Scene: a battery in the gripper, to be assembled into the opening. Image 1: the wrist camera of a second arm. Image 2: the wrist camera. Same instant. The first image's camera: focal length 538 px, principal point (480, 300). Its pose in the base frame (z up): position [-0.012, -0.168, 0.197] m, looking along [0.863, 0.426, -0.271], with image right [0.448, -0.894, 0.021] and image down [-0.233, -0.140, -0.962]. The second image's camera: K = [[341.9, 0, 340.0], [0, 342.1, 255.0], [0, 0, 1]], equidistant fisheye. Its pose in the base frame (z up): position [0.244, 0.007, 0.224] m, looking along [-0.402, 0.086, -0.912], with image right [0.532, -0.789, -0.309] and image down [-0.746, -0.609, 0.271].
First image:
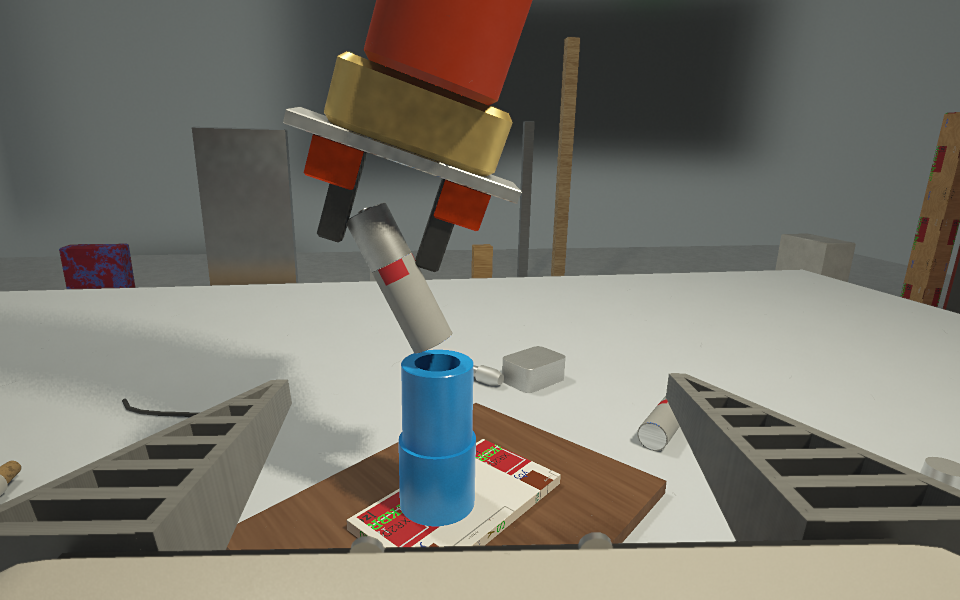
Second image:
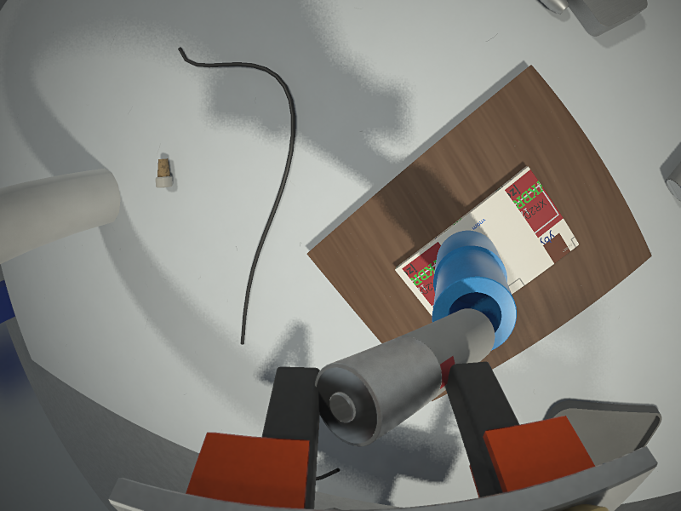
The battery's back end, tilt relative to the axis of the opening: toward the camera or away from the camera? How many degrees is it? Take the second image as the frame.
toward, 16°
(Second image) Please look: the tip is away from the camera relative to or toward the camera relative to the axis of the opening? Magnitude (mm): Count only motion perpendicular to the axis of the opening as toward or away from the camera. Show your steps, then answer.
The second image: tip at (469, 335), opening at (474, 318)
The first image: tip at (433, 343), opening at (437, 362)
Let g be the gap along the axis, d the offset away from the second image's camera, and s the offset to the right in the second image
s ≈ -2.5 mm
In the second image it looks 6.3 mm out along the axis: 0.44 g + 0.9 d + 0.02 s = 6.3
In the first image it looks 9.2 mm out along the axis: 0.92 g - 0.37 d + 0.11 s = 9.2
Solving: g = 11.0 mm, d = 1.7 mm
=> away, 1.7 mm
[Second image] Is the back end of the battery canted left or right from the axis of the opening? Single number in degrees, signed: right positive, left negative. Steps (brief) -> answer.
Tip at (469, 335)
50 mm back along its center line: (395, 379)
If it were straight, that would be at (472, 425)
The difference has a component of 74.6 px left
At about 3.76 px/mm, that's 74.6 / 3.76 = 19.8 mm
Its back end leans asin(19.8 / 50) = 23° that way, so its tip points right
=> -23
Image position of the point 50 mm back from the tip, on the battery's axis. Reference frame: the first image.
(385, 250)
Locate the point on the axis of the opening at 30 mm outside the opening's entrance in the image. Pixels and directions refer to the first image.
(437, 304)
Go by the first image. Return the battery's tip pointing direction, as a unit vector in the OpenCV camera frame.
[0.44, 0.89, 0.15]
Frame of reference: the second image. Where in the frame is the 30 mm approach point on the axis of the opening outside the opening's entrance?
(478, 357)
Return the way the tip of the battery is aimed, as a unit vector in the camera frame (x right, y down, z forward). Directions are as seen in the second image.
[0.69, -0.05, 0.72]
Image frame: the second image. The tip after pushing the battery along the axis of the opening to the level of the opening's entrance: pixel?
(469, 322)
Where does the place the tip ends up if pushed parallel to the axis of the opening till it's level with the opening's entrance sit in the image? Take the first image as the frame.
(433, 364)
